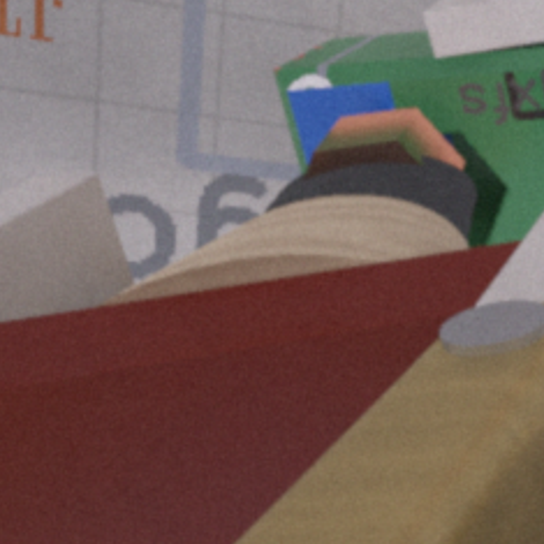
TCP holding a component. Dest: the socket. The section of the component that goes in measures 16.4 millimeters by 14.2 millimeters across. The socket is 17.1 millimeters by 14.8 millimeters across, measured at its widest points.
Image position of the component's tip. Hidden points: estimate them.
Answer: [392, 170]
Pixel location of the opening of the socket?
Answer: [437, 194]
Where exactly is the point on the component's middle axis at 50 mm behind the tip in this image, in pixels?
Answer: [316, 319]
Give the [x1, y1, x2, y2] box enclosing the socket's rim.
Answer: [371, 134, 503, 252]
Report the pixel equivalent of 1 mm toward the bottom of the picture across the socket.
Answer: 7.8
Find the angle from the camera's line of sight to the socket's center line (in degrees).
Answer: 27.6 degrees
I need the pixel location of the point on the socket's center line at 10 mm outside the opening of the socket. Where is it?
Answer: [408, 223]
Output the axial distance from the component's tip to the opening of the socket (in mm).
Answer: 4.3 mm
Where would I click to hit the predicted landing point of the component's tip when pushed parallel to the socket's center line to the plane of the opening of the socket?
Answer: [405, 158]
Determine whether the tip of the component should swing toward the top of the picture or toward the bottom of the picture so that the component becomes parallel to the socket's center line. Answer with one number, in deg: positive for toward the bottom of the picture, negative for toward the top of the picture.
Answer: -4.1
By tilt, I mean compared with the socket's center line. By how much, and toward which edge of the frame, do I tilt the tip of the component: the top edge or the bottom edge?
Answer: 4.1° toward the top edge
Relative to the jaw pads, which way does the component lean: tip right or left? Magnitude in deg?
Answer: Left, 14.0 degrees
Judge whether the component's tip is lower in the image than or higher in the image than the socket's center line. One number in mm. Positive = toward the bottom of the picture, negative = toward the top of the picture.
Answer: -4.6
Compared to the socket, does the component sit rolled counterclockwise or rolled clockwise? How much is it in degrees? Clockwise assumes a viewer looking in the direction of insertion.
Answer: 0.0 degrees
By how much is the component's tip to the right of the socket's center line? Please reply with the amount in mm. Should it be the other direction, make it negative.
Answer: -3.2
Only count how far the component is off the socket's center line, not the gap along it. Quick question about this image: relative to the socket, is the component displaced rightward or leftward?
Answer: It's displaced leftward.
